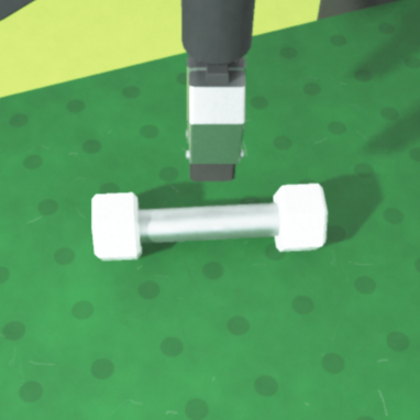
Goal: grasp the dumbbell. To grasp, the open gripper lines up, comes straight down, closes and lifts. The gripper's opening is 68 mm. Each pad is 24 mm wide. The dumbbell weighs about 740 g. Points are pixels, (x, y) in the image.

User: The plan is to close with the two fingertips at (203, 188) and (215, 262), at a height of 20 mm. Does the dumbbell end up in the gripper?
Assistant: Yes
